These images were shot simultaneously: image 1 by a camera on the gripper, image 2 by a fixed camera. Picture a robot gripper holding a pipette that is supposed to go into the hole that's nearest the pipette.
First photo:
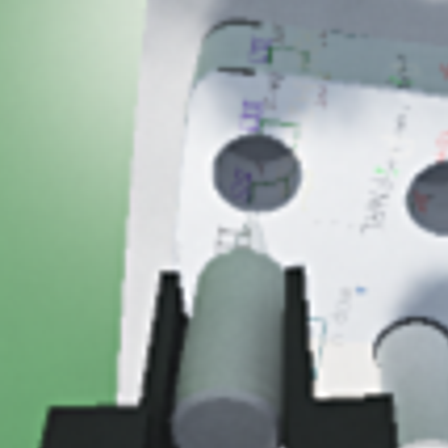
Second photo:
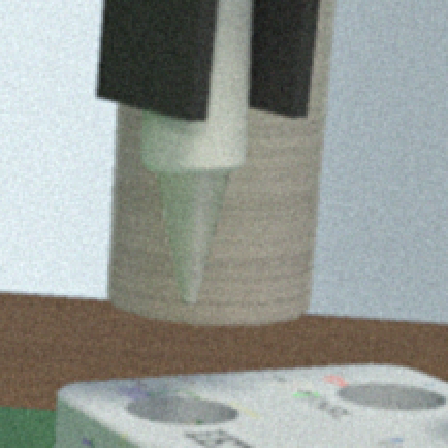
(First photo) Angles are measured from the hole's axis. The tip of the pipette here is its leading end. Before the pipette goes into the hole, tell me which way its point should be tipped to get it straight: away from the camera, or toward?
Toward
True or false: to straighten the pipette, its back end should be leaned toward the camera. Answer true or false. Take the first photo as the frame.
false
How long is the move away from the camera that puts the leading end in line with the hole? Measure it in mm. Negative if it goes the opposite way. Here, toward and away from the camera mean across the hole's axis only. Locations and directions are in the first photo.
0
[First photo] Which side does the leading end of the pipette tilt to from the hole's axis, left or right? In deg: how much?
right, 1.1 degrees
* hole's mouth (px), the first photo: (256, 174)
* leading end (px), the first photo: (252, 222)
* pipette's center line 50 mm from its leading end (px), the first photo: (230, 400)
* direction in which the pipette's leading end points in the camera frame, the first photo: [-0.01, -0.39, 0.92]
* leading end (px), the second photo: (188, 302)
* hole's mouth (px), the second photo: (182, 410)
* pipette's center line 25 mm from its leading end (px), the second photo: (193, 139)
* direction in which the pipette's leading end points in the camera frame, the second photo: [0.00, 0.96, 0.28]
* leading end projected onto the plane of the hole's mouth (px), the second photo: (181, 410)
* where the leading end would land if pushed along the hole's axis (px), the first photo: (256, 174)
